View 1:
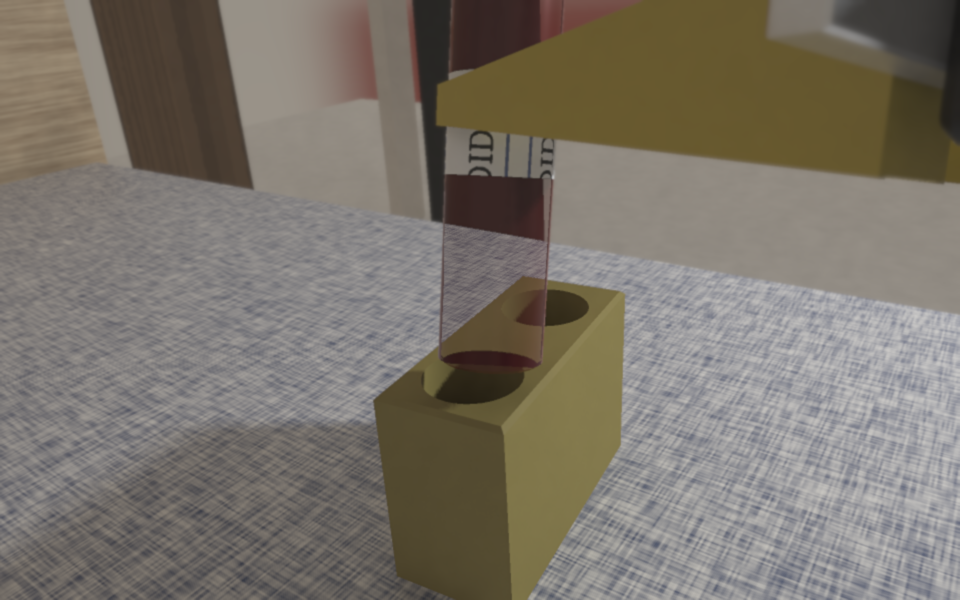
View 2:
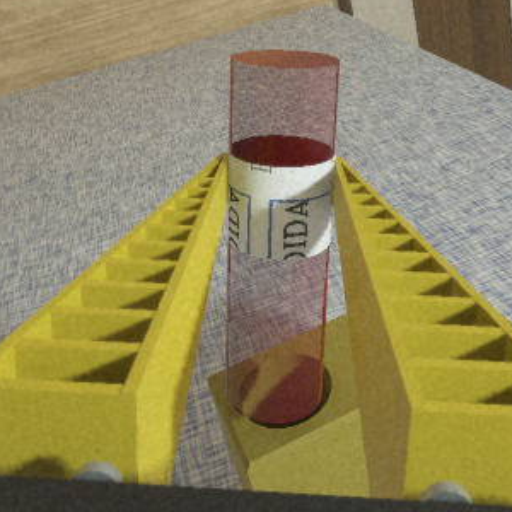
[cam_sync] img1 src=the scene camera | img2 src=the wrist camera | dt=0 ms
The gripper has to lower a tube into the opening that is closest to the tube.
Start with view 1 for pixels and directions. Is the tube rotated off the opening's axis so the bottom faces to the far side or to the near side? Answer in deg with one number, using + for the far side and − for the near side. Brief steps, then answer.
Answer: If it were straight, the tube would be seen about 61° from end-on
It's seen about 76° from end-on
Its tail end leans 76 - 61 = 15° to the far side, so its bottom points to the near side
Answer: -15
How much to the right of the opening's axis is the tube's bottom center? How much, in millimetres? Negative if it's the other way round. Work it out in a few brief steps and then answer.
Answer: Bottom at (490, 361), opening at (472, 376)
Gap along the axis ≈ 9.7 mm
Pushed straight in, it lands at (491, 392)
Its miss has a component of 18.1 px right
Scale that way ≈ 3.52 px/mm
Offset = 18.1 / 3.52 = 5.1 mm
Answer: 5.1
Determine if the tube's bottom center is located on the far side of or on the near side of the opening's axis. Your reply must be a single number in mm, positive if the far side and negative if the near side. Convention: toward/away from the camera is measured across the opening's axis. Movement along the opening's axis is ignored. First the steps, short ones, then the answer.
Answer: View 1: bottom at (490, 361), opening at (472, 376)
View 2: bottom at (273, 392), opening at (284, 388)
Let g be the gap along the axis, d the offset away from view 1's camera, and s the offset to the right in view 1
s ≈ 5.1 mm
In view 1 it looks 3.6 mm out along the axis: 0.86 g + 0.5 d - 0.01 s = 3.6
In view 2 it looks -3.6 mm across the axis (right is positive): 0.74 d + 0.67 s = -3.6
Solving: g = 9.8 mm, d = -9.5 mm
Answer: -9.5
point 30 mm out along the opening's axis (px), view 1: (466, 280)
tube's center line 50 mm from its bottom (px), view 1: (499, 175)
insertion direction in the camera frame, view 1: [0.05, 0.91, 0.41]
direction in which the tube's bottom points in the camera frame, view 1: [-0.05, 0.99, 0.16]
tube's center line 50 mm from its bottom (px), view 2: (278, 235)
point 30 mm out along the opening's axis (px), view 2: (264, 312)
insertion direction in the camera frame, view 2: [0.22, 0.91, 0.35]
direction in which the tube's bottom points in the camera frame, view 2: [-0.02, 0.97, 0.23]
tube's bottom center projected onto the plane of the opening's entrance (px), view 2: (280, 416)
